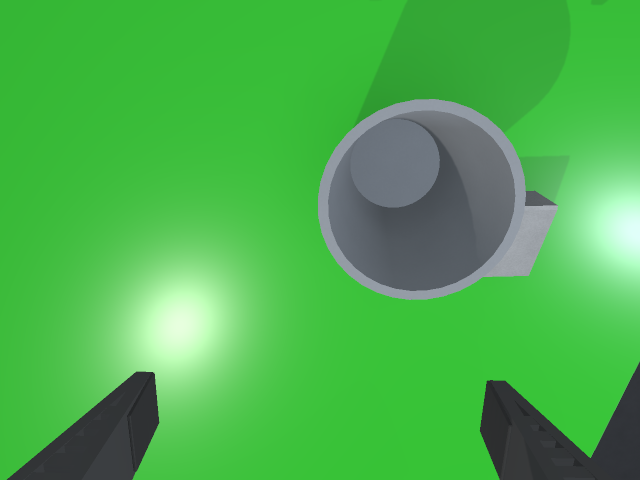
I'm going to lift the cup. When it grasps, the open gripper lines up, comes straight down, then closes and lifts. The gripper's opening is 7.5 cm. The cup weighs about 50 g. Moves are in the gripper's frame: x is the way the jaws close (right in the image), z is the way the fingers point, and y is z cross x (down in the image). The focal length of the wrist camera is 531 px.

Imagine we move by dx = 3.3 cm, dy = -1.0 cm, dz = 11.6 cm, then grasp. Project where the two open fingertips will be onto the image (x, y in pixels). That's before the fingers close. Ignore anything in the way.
[313, 216] and [488, 220]

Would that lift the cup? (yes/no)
yes
